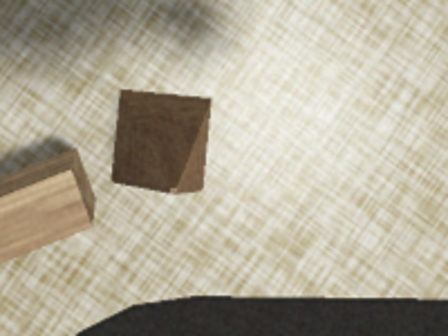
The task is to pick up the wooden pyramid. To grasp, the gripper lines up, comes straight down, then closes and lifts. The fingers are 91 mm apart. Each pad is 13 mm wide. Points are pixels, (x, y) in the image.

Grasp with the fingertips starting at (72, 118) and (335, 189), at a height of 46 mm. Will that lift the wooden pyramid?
Yes
